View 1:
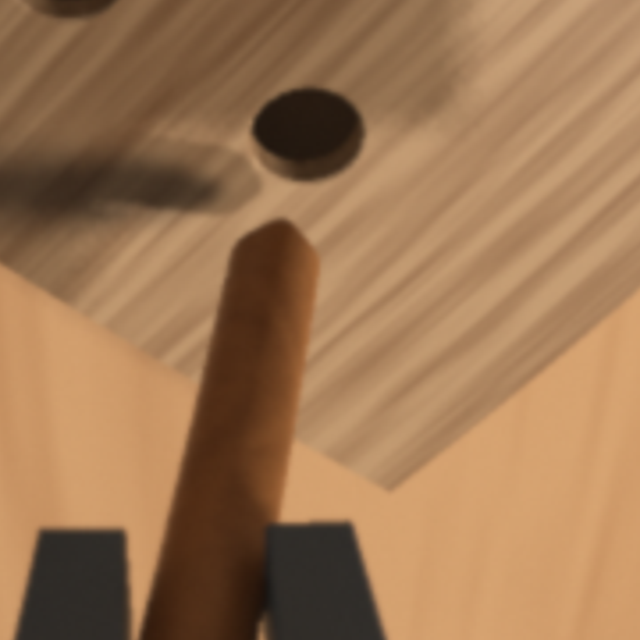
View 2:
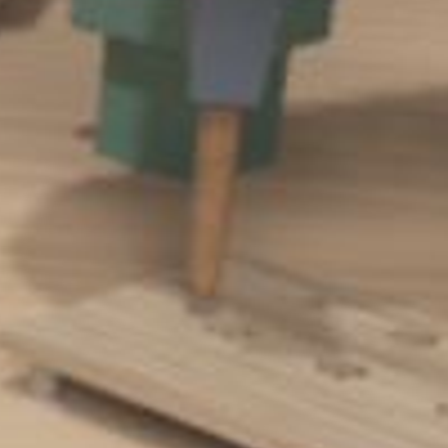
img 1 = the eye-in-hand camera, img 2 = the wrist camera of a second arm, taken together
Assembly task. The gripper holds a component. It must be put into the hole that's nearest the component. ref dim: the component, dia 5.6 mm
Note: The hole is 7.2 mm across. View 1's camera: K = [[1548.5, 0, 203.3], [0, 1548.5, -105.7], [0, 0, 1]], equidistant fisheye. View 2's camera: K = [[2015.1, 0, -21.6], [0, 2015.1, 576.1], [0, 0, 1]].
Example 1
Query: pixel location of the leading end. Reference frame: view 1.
[281, 230]

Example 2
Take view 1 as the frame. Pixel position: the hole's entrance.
[306, 137]

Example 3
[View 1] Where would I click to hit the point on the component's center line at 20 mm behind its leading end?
[236, 458]

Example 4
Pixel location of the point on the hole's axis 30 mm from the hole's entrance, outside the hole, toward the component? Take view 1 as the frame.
[354, 485]

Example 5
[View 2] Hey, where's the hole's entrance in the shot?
[229, 328]

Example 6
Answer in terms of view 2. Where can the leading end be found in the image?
[201, 295]

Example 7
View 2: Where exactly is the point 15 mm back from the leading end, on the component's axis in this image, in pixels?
[212, 190]

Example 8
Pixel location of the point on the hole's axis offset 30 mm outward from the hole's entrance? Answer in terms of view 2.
[256, 123]

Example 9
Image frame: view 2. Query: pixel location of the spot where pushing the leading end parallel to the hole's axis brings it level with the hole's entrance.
[198, 322]

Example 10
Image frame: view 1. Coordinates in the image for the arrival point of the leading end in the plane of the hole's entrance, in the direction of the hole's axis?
[277, 192]

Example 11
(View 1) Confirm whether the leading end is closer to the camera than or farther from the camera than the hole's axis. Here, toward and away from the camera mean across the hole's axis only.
Farther

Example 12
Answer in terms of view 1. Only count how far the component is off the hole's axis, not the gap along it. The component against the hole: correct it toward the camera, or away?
toward the camera

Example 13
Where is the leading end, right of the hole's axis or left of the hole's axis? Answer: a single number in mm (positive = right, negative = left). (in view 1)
-2

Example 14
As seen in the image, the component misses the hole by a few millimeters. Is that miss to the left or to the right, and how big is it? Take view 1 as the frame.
To the left, 2 mm
